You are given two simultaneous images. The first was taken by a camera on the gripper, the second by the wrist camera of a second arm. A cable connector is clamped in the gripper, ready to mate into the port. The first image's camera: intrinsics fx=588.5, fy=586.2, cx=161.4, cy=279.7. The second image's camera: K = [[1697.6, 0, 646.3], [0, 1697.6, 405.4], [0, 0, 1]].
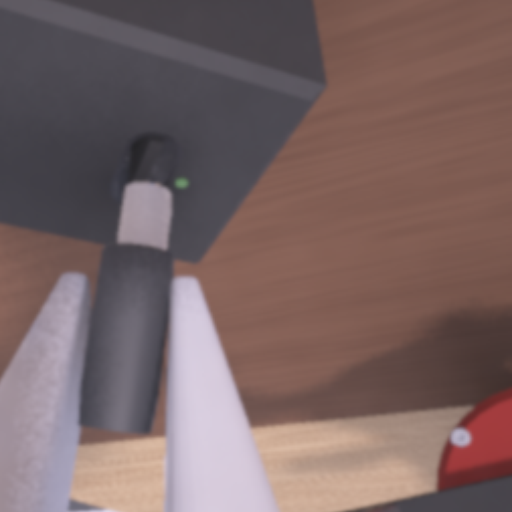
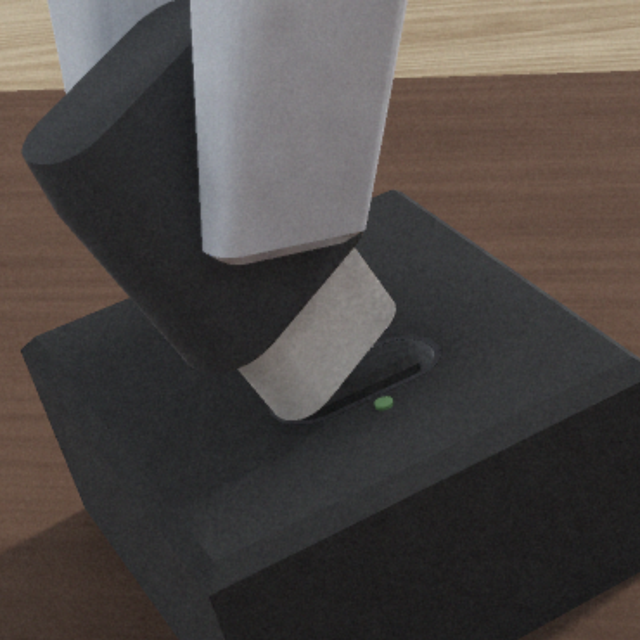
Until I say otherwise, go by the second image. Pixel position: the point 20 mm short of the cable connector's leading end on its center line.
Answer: [232, 224]
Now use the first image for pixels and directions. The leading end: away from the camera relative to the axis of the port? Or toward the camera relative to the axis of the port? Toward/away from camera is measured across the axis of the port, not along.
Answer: Away
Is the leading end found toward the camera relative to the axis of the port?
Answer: No
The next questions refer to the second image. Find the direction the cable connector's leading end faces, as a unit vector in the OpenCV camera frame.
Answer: [0.38, 0.63, 0.67]
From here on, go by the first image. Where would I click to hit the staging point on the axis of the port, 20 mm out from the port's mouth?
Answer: [138, 269]
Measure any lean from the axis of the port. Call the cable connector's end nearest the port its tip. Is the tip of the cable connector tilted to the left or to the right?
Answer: The tip is tilted to the right.
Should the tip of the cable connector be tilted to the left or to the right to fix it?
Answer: The tip should be tilted to the left.
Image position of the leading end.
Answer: [149, 201]
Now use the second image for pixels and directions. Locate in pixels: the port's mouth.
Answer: [355, 379]
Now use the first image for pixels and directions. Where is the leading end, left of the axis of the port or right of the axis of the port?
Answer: Right
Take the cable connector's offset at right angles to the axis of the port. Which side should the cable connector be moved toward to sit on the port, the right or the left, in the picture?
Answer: left
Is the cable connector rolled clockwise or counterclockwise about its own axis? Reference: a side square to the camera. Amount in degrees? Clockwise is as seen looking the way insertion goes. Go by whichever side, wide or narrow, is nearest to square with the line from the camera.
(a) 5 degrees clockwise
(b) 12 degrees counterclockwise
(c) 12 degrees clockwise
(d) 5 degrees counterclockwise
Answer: d
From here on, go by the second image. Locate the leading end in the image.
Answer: [336, 357]
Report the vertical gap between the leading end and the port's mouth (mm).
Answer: 4.5
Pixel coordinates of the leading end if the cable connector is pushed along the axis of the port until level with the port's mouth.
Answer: [346, 392]
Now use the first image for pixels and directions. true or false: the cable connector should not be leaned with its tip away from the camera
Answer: false
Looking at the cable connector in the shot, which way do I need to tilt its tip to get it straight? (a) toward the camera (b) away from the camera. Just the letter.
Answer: b
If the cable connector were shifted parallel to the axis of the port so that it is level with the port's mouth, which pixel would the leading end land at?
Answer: [150, 182]
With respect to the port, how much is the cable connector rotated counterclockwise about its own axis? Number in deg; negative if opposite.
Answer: 18
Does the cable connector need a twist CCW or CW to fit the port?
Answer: It needs an 18° twist CW.
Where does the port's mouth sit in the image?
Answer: [144, 172]
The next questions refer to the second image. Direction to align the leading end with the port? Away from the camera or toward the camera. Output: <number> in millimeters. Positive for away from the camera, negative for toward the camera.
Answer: 2.2
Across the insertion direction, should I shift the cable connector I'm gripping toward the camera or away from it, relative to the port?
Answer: I should shift it away from the camera.
